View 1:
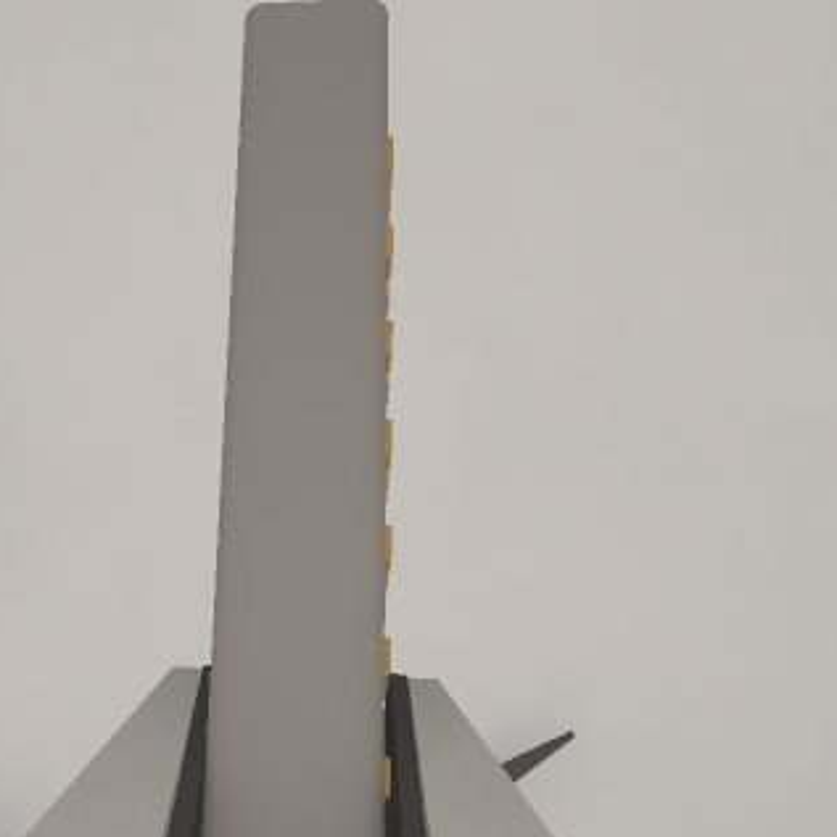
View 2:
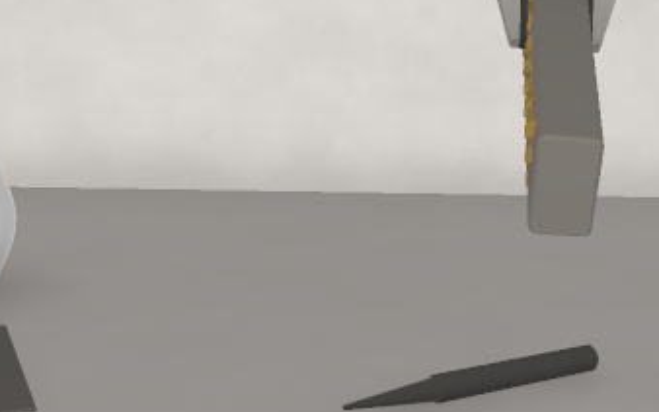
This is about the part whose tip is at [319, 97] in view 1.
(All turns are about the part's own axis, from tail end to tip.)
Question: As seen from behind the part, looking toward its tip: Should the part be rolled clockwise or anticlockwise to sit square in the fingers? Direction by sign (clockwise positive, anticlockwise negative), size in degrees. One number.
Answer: 3
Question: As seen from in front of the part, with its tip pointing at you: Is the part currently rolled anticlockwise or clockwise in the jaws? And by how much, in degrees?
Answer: 3 degrees clockwise
